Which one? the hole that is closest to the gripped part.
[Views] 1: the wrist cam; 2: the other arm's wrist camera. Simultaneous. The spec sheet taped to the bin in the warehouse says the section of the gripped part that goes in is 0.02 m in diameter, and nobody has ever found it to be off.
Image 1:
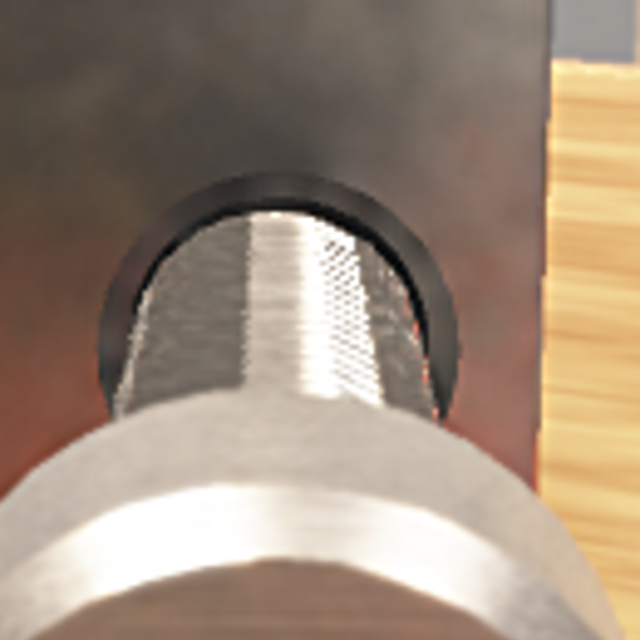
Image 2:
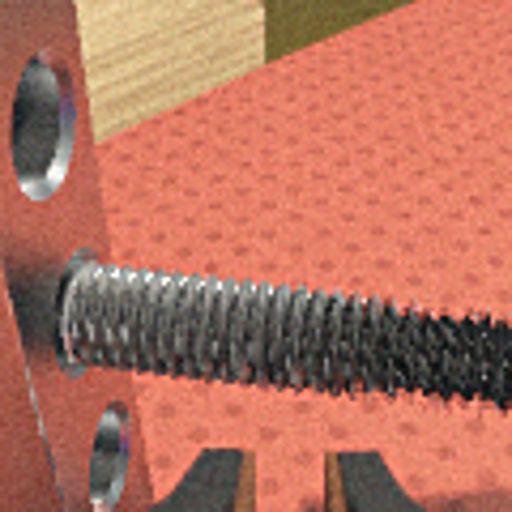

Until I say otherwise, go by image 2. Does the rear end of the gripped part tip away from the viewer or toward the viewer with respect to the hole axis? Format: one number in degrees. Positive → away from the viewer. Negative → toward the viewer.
0.2
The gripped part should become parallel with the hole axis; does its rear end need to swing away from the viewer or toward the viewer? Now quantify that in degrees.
toward, 0.2 degrees
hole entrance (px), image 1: [278, 351]
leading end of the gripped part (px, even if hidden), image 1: [274, 348]
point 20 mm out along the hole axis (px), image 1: [277, 415]
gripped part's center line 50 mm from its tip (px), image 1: [273, 542]
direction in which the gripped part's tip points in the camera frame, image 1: [-0.02, -0.19, 0.98]
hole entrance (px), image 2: [80, 313]
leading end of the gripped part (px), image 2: [80, 313]
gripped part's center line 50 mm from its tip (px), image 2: [350, 345]
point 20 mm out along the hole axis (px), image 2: [183, 325]
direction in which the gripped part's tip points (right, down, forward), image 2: [-0.98, -0.12, 0.14]
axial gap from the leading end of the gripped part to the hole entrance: 0.2 mm
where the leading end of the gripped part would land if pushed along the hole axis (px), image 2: [79, 313]
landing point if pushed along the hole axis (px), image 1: [274, 348]
